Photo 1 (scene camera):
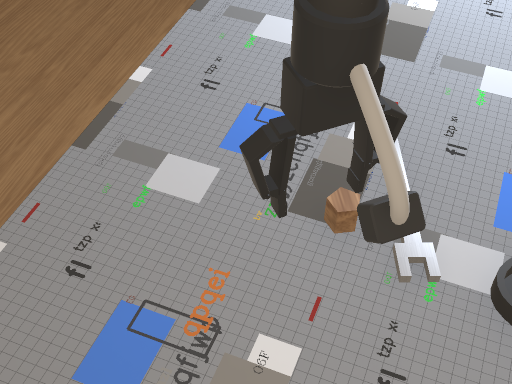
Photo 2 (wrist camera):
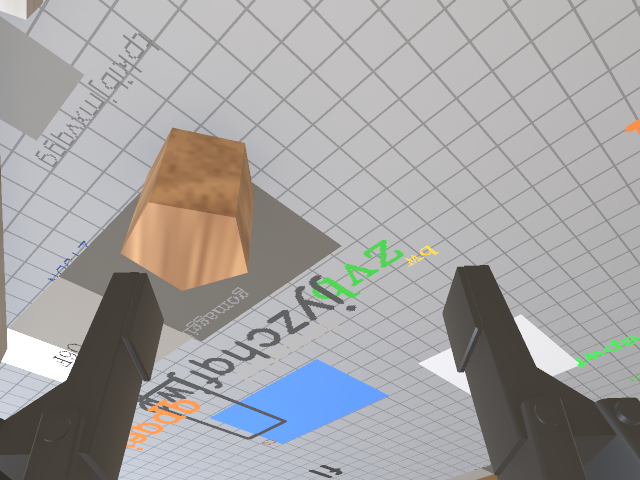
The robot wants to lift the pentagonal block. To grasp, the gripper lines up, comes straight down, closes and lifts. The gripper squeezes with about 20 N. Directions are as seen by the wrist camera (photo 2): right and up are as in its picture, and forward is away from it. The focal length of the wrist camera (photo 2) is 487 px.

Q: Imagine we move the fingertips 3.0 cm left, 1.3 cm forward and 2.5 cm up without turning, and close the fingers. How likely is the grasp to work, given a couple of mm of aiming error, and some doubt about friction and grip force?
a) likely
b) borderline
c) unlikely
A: a
